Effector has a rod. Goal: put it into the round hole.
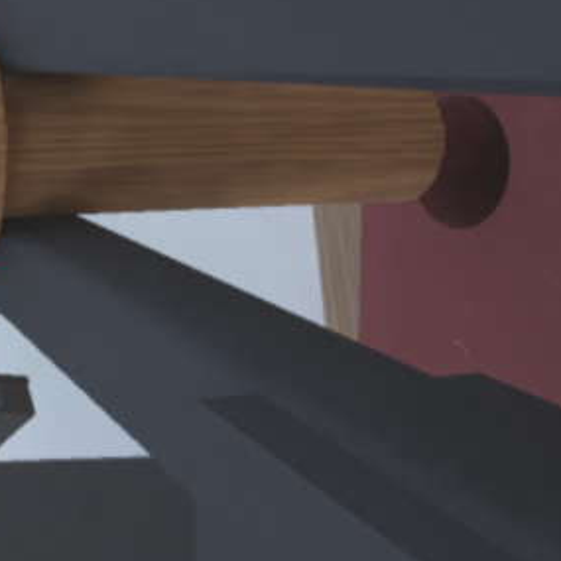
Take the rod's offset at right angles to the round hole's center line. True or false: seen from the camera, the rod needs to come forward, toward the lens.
True
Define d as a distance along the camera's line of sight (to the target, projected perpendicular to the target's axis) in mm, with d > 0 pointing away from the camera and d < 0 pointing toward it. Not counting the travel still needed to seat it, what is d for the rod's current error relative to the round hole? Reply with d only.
2.8
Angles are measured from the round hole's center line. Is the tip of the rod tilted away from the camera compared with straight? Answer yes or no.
no
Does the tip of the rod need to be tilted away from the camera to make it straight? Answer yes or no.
yes
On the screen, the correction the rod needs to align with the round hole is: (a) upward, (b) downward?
(b) downward
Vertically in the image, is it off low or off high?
High
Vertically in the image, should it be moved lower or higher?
Lower
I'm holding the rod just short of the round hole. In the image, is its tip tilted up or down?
Up
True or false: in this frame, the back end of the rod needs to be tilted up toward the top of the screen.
True
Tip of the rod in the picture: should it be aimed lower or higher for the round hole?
lower
